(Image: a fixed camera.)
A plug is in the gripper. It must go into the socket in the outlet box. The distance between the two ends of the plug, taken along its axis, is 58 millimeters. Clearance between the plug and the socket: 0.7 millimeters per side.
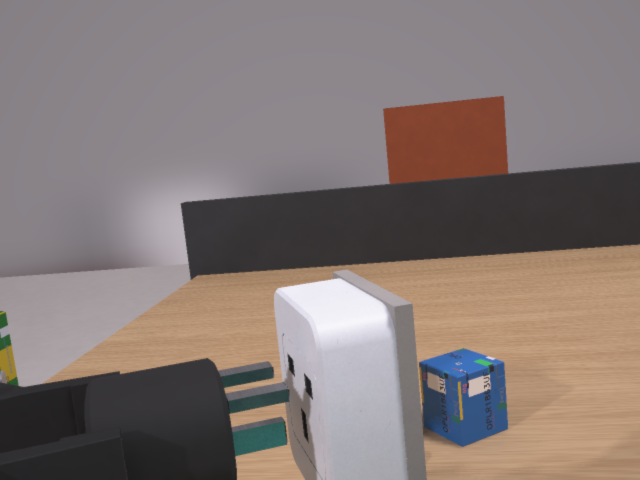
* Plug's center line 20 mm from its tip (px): (220,421)
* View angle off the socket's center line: 79 degrees
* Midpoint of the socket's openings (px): (302,403)
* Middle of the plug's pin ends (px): (282,408)
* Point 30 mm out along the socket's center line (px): (209,422)
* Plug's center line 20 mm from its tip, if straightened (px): (220,421)
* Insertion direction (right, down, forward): [0.96, -0.14, 0.26]
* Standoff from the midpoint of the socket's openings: 7 mm
